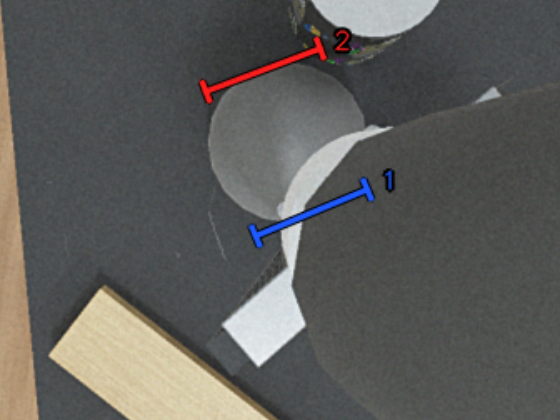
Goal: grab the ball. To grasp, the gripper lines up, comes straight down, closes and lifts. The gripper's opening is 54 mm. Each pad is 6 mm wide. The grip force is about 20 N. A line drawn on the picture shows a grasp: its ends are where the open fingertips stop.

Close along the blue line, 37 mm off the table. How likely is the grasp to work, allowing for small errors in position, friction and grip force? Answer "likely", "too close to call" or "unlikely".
unlikely
